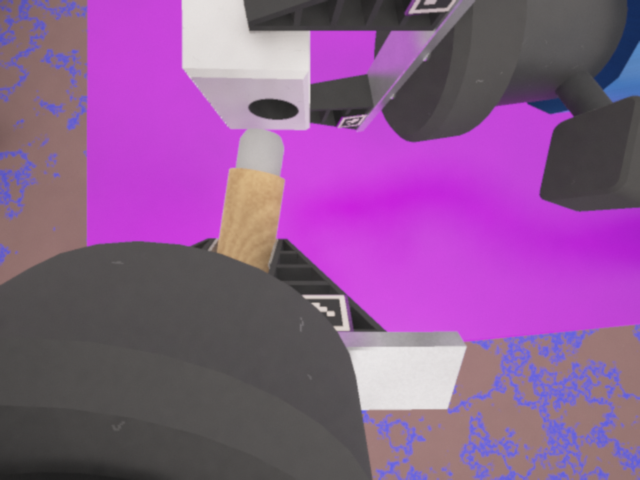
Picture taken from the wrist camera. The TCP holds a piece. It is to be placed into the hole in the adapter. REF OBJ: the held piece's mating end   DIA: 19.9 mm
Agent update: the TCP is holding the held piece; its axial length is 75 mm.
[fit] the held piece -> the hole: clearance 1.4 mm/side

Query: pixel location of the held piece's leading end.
(263, 135)
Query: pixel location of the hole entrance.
(273, 110)
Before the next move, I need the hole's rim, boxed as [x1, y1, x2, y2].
[248, 98, 298, 119]
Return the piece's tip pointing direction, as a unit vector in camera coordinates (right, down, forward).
[0.16, -0.99, -0.02]
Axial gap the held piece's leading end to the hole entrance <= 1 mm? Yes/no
No
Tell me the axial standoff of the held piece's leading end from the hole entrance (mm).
11
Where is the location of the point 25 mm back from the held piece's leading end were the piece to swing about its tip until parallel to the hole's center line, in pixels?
(263, 190)
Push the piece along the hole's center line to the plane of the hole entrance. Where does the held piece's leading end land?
(263, 110)
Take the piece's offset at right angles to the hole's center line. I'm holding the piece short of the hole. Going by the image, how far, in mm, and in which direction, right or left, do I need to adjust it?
4 mm, right
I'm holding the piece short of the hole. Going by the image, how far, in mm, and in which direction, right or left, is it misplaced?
4 mm, left
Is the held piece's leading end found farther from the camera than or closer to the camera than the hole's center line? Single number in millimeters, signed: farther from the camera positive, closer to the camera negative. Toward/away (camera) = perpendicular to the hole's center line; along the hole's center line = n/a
1
